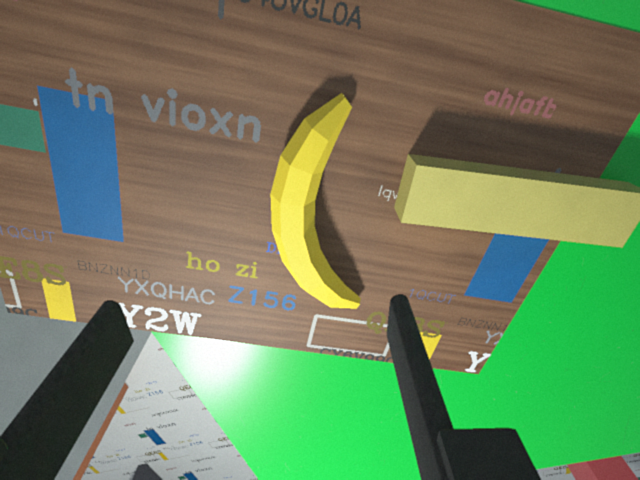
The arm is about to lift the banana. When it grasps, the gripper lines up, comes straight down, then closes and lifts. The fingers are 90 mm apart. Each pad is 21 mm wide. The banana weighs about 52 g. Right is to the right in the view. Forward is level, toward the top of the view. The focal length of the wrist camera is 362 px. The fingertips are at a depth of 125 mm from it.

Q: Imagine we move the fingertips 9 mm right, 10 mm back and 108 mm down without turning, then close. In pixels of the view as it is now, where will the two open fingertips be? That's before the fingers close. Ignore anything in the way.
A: [224, 212] and [369, 210]

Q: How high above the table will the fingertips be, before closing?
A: 7 mm

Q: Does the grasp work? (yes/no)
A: yes

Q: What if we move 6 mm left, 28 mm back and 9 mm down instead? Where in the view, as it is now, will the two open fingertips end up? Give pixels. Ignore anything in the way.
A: [140, 359] and [363, 355]

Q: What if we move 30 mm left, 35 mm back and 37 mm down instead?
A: [118, 325] and [305, 321]
